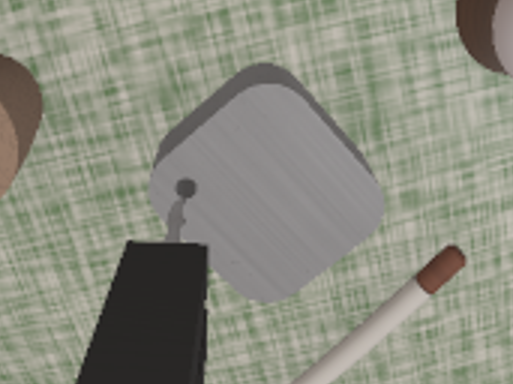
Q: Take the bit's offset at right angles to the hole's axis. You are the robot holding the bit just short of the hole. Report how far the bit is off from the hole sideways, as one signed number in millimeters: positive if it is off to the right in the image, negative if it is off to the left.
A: -1.0 mm

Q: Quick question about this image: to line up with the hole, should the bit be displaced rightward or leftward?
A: It should be displaced rightward.

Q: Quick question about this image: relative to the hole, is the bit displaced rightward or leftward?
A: It's displaced leftward.
